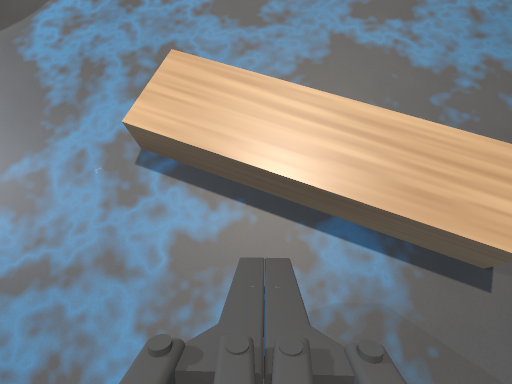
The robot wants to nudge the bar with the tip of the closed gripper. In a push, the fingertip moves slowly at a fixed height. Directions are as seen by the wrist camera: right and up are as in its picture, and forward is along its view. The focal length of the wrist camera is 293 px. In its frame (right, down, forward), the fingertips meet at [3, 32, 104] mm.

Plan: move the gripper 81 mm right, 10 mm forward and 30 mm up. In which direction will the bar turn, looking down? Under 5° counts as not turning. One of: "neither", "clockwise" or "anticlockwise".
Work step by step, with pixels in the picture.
The push goes from [264, 281] to [472, 197].
In the picture, it goes mostly right.
The center of mass is at [313, 148].
The push's line passes below the center of mass.
Pushing right, below the center of mass, turns it counterclockwise.
Answer: anticlockwise
